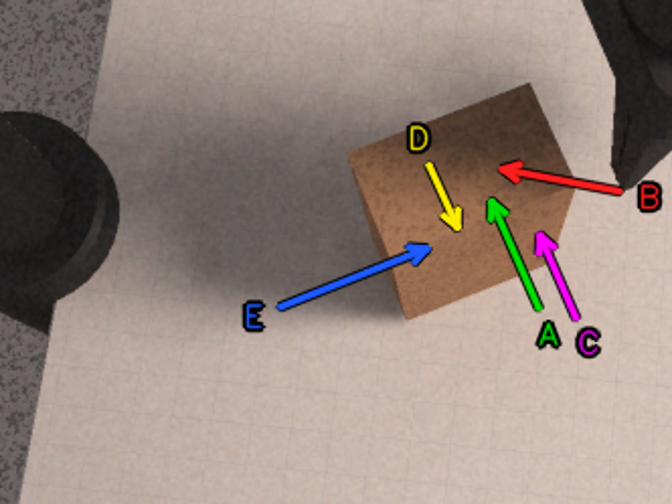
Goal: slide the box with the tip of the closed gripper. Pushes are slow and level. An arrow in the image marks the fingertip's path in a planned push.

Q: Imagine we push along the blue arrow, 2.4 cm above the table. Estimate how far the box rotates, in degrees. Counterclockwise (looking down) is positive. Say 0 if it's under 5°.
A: 0
